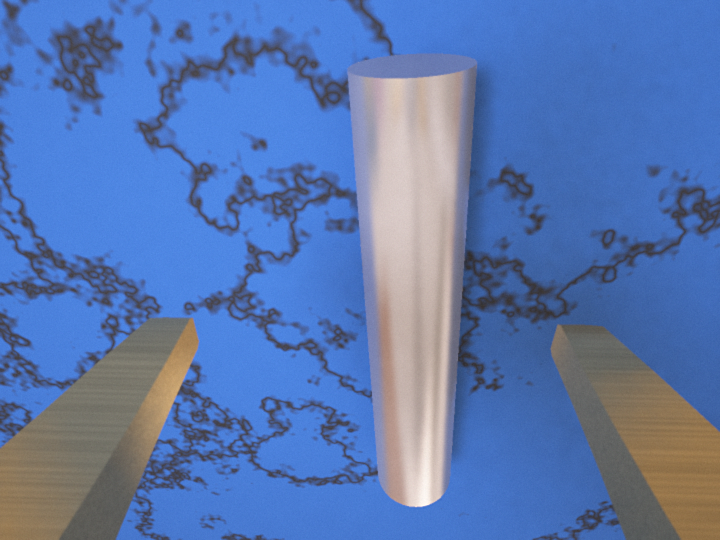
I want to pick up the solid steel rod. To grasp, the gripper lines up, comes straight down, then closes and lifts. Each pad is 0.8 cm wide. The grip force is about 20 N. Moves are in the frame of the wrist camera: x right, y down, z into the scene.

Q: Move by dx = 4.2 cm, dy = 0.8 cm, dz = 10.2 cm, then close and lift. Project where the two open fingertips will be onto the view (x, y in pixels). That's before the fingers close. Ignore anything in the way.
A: (384, 317) and (553, 320)

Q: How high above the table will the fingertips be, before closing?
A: 2.0 cm

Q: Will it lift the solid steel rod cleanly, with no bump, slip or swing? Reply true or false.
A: false

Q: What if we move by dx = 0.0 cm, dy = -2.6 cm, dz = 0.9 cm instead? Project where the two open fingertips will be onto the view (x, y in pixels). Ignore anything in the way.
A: (211, 204) and (535, 207)

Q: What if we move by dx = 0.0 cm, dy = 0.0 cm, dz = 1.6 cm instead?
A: (220, 320) and (524, 326)
